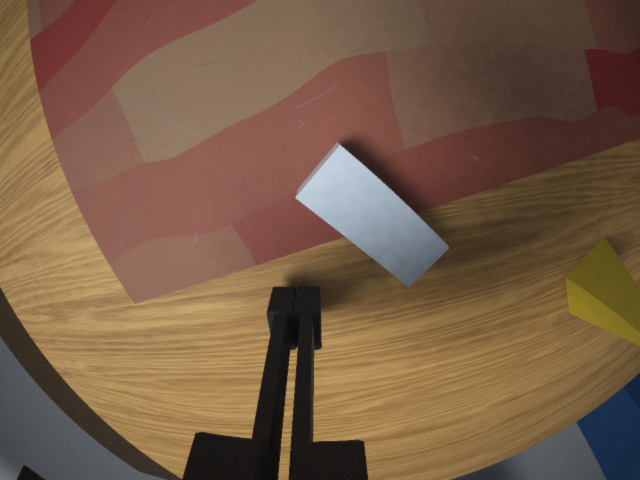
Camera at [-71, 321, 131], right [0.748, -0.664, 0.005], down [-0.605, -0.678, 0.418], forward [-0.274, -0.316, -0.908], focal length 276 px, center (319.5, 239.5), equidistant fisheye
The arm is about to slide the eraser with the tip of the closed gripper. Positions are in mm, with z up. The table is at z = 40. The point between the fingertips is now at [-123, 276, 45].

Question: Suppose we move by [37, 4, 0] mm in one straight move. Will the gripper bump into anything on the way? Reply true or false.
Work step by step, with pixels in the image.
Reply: Path of the gripper's tip: [297, 305] to [366, 243]
Height above the table: 5 mm to 5 mm
After 23 mm, a finger hits the eraser at [364, 245].
Answer: true
